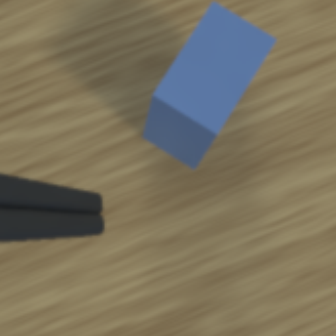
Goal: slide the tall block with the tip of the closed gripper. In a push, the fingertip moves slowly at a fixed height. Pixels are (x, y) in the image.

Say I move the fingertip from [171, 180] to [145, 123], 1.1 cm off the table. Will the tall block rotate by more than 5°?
Yes.
